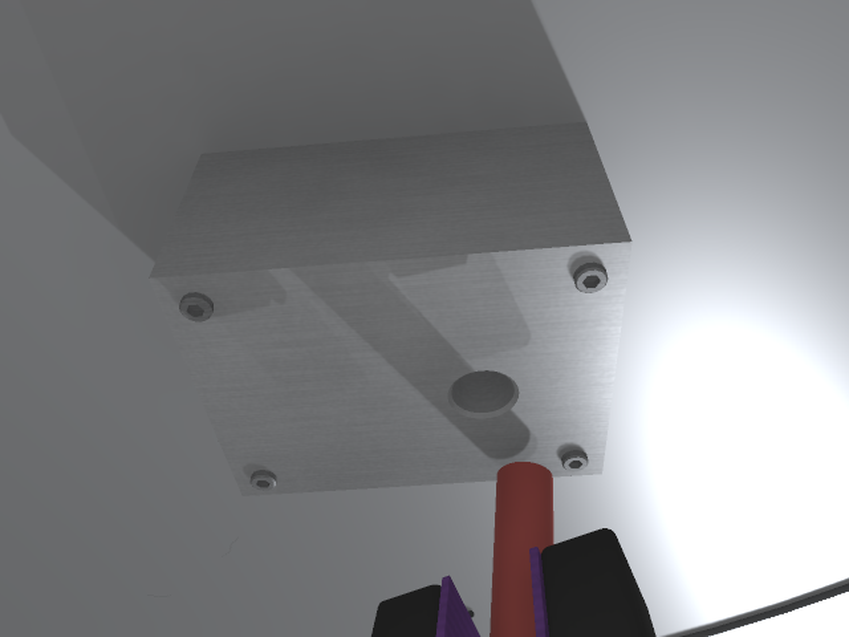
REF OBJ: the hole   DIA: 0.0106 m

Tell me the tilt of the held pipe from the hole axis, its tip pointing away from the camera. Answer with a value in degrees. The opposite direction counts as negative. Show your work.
Tip at (524, 477)
20 mm back along its center line: (523, 584)
If it were straight, that would be at (539, 581)
The difference has a component of 2.5 px further from the camera
At about 3.11 px/mm, that's 2.5 / 3.11 = 0.8 mm
Its rear end leans asin(0.8 / 20) = 2° that way, so its tip points nearer to the camera
=> -2
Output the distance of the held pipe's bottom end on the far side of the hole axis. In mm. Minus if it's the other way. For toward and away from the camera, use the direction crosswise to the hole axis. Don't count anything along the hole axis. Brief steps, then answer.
Tip at (524, 477), hole at (483, 395)
Gap along the axis ≈ 3.7 mm
Pushed straight in, it lands at (522, 460)
Its miss has a component of 68.9 px further from the camera
Scale that way ≈ 3.64 px/mm
Offset = 68.9 / 3.64 = 18.9 mm
=> 18.9
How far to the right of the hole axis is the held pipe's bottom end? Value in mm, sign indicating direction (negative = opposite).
5.4
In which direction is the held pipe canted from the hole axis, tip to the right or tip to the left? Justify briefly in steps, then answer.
Tip at (524, 477)
20 mm back along its center line: (523, 584)
If it were straight, that would be at (539, 581)
The difference has a component of 16.1 px to the left
At about 6.27 px/mm, that's 16.1 / 6.27 = 2.6 mm
Its rear end leans asin(2.6 / 20) = 7° that way, so its tip points to the right
=> right
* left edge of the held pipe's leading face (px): (496, 477)
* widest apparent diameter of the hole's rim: 63 px
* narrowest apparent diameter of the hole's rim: 42 px
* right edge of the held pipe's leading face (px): (552, 477)
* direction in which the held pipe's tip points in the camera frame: [0.11, -0.71, 0.70]
